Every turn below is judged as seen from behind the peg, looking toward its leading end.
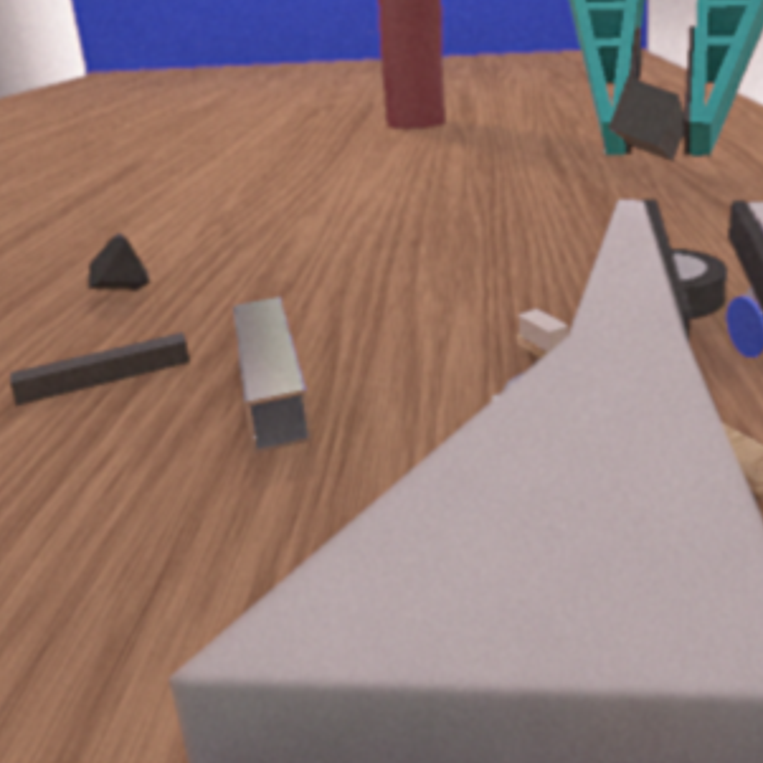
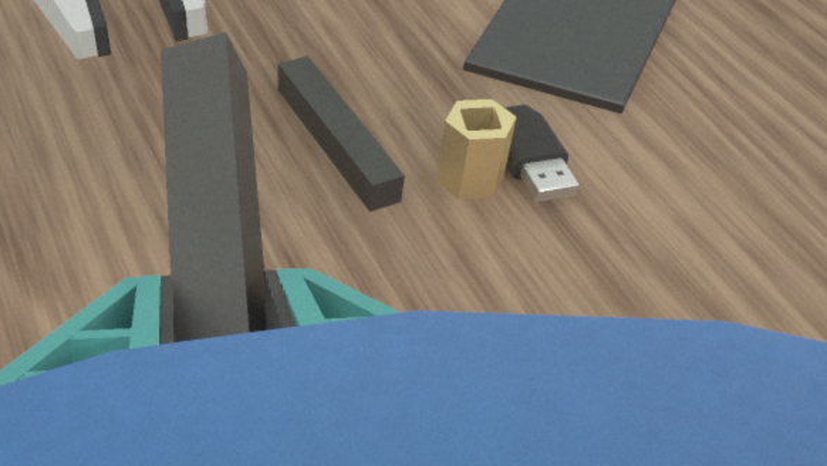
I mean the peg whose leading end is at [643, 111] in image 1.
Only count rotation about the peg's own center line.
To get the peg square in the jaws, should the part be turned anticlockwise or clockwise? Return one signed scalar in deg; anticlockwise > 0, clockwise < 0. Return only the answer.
-19
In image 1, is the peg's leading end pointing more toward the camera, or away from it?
toward
